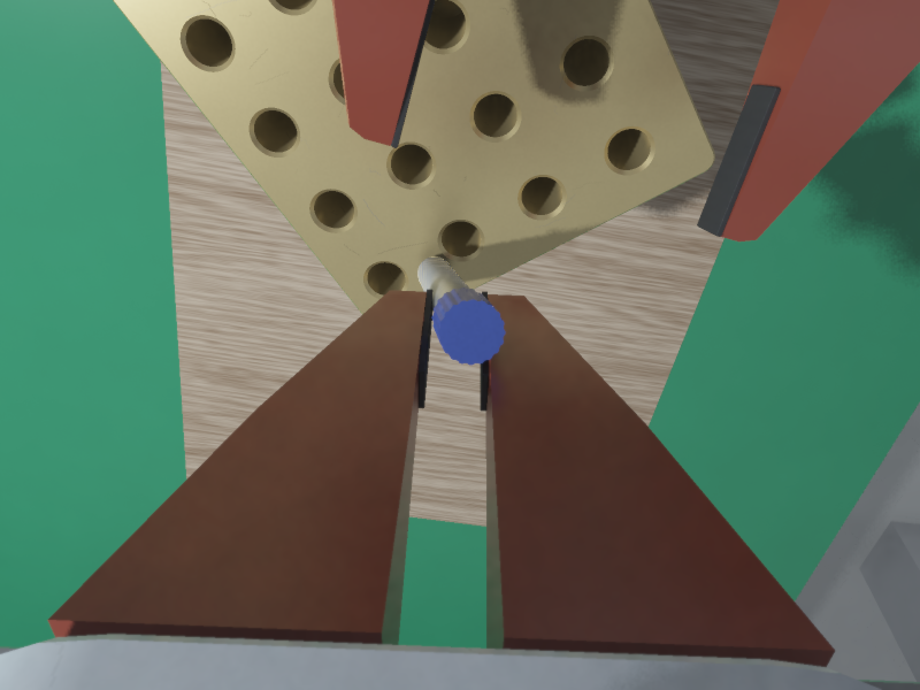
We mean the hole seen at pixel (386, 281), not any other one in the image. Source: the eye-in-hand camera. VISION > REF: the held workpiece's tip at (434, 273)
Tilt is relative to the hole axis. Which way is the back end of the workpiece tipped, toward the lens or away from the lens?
Toward the lens

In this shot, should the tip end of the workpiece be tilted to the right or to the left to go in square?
It should be tilted to the right.

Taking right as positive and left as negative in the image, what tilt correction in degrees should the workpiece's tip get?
4°

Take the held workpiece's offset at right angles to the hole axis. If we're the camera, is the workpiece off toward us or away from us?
toward us

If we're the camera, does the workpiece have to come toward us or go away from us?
away from us
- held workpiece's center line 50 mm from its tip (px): (457, 309)
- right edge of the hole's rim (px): (404, 283)
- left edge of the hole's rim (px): (366, 278)
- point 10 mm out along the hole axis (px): (381, 301)
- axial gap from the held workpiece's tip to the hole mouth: 3.1 mm
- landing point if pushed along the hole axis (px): (434, 266)
